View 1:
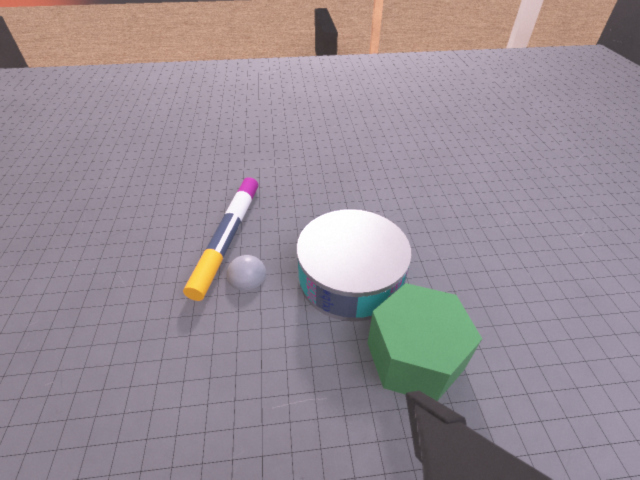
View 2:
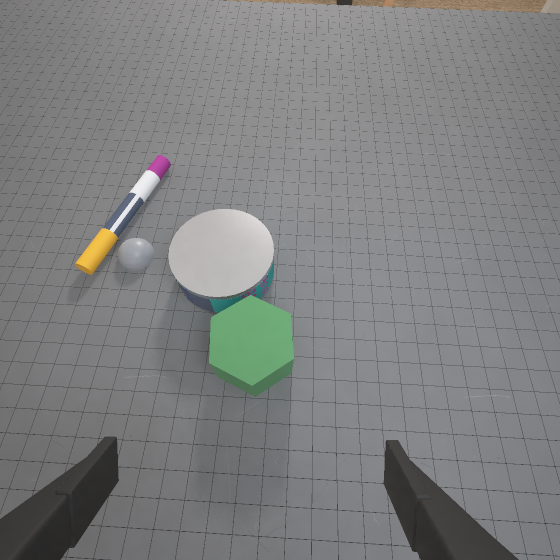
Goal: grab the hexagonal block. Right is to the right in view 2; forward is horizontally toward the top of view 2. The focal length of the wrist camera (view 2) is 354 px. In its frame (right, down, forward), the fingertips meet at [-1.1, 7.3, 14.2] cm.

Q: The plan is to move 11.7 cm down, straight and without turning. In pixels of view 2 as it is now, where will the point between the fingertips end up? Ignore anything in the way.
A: [261, 465]

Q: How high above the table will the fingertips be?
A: -0.1 cm

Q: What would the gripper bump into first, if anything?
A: The table

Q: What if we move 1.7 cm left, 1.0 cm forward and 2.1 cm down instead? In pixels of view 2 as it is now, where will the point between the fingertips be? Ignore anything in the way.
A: [219, 438]

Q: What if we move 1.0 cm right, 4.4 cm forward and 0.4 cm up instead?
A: [276, 351]

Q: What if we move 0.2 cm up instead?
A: [251, 460]

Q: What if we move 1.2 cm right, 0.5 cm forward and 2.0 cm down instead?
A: [280, 449]
